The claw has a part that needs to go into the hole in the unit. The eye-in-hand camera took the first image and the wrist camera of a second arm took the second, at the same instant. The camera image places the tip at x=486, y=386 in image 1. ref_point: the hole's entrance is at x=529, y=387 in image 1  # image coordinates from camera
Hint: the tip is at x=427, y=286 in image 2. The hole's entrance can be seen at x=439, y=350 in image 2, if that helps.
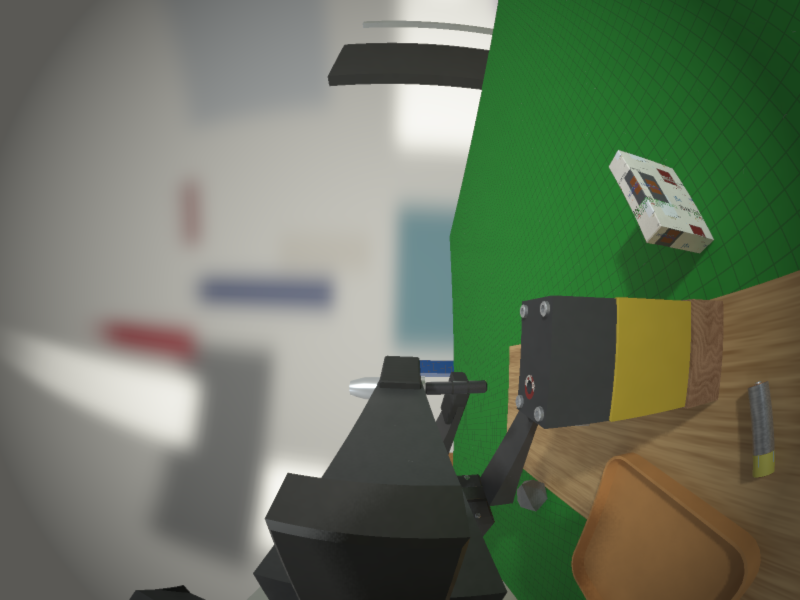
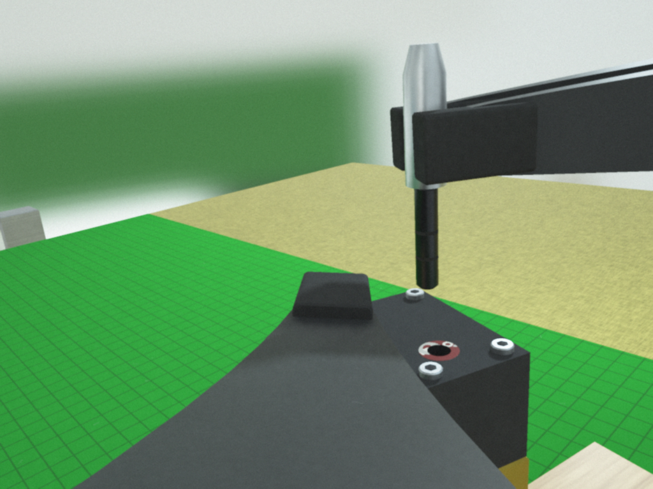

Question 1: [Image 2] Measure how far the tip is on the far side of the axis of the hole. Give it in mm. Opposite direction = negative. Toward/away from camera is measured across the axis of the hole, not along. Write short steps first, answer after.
Image 2: tip at x=427, y=286, hole at x=439, y=350
Image 1: tip at x=486, y=386, hole at x=529, y=387
Let g be the gap along the axis, d the offset away from image 2's camera, and s the offset to the right in image 2
s ≈ -2.9 mm
In image 2 it looks 17.9 mm out along the axis: 0.87 g + 0.49 d = 17.9
In image 1 it looks 20.9 mm out along the axis: 0.92 g - 0.28 d - 0.28 s = 20.9
Solving: g = 21.4 mm, d = -1.5 mm
Answer: -1.5
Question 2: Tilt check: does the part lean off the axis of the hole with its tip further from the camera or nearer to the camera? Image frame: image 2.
Further
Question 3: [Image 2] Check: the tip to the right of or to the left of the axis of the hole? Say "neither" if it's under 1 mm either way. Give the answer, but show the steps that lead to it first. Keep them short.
Tip at x=427, y=286, hole at x=439, y=350
Gap along the axis ≈ 21.4 mm
Pushed straight in, it lands at x=429, y=353
Its miss has a component of 9.9 px to the left
Scale that way ≈ 3.42 px/mm
Offset = 9.9 / 3.42 = 2.9 mm
Answer: Left
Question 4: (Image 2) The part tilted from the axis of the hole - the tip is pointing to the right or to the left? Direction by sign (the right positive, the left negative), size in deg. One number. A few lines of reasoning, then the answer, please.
Tip at x=427, y=286
50 mm back along its center line: x=424, y=107
If it were straight, that would be at x=422, y=106
The difference has a component of 2.6 px to the right
At about 3.98 px/mm, that's 2.6 / 3.98 = 0.7 mm
Its tail end leans asin(0.7 / 50) = 1° that way, so its tip points to the left
Answer: -1
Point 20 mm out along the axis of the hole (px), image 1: x=491, y=388
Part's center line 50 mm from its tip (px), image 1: x=382, y=388
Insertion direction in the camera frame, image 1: [1.00, 0.03, -0.01]
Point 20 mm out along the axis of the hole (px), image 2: x=437, y=288
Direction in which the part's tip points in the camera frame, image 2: [0.07, 0.94, 0.35]
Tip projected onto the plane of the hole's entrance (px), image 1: x=526, y=385
